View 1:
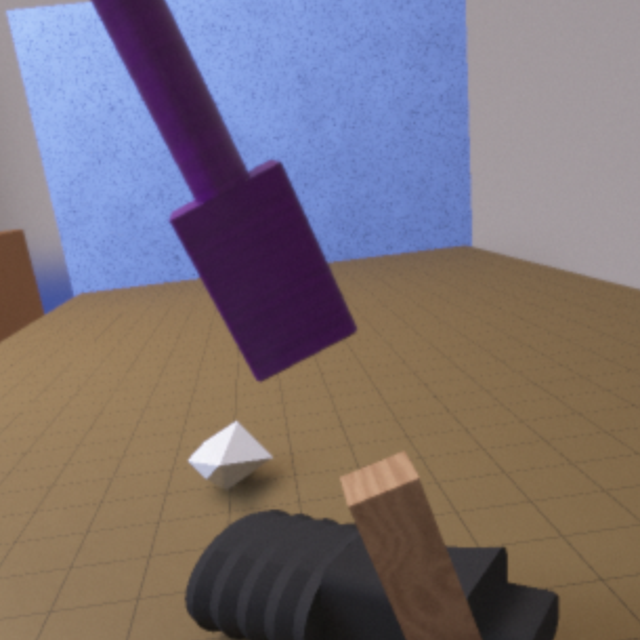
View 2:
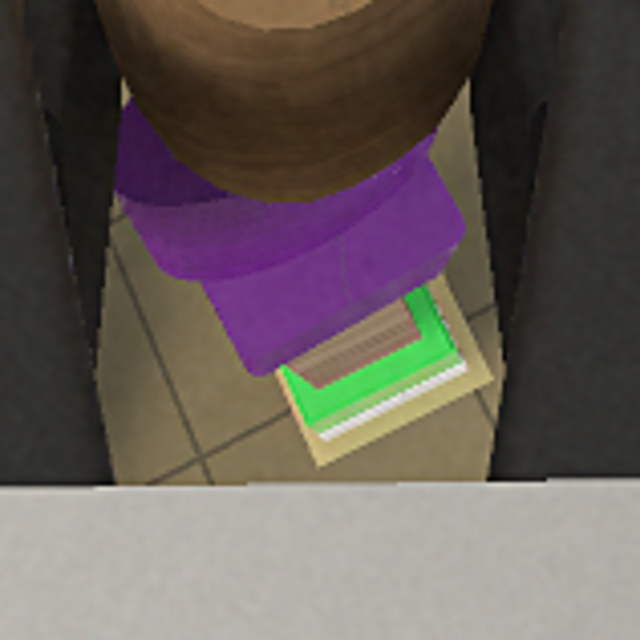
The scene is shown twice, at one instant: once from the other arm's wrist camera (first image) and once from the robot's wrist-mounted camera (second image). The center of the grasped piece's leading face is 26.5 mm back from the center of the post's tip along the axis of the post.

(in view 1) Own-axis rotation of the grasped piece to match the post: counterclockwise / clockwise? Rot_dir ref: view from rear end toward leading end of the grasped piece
clockwise
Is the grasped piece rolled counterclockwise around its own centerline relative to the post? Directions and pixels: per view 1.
yes
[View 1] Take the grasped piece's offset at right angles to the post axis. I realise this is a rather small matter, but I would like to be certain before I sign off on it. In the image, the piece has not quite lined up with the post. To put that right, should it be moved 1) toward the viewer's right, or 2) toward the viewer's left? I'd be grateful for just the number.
1
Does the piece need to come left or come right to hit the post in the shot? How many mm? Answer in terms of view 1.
Right, 3.1 mm
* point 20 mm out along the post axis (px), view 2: [264, 209]
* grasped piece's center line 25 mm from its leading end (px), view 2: [296, 182]
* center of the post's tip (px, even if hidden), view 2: [290, 241]
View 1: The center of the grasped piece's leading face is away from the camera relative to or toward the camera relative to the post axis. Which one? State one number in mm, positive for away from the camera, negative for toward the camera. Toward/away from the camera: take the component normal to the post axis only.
-2.0
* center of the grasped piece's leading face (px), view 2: [297, 224]
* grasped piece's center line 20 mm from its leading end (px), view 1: [238, 220]
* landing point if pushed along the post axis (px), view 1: [362, 489]
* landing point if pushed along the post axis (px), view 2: [327, 265]
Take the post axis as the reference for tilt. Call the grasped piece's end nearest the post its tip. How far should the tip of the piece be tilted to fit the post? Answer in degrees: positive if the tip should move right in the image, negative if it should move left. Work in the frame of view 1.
-3°
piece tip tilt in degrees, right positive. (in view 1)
3
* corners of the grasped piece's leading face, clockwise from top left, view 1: [249, 355], [338, 308], [360, 331], [257, 384]
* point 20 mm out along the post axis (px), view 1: [333, 371]
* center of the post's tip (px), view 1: [377, 477]
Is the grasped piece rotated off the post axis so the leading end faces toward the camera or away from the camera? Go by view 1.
away
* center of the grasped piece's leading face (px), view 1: [300, 344]
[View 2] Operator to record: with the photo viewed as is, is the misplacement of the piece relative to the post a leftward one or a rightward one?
Rightward
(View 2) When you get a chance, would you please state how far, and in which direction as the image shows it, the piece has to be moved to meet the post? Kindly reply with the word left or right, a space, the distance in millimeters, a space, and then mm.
left 3.1 mm
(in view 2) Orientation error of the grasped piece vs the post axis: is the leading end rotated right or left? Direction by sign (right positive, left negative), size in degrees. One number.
-5
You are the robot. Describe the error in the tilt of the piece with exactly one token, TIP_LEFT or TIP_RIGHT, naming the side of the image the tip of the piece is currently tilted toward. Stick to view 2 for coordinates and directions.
TIP_LEFT
